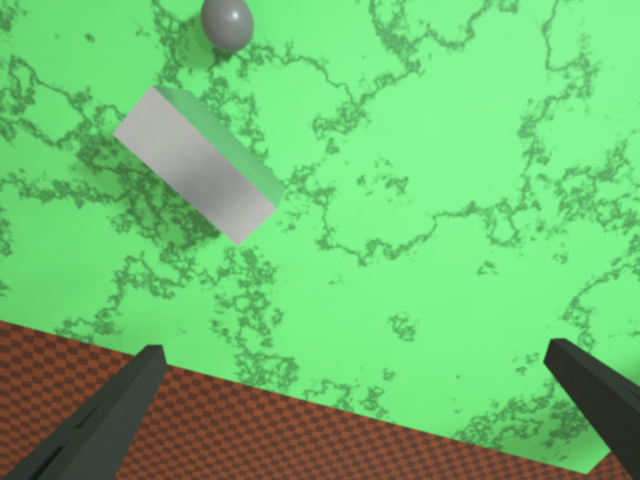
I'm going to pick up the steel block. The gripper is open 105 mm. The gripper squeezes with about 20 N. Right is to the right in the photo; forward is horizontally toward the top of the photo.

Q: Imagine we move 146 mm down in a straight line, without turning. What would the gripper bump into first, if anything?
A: The steel block
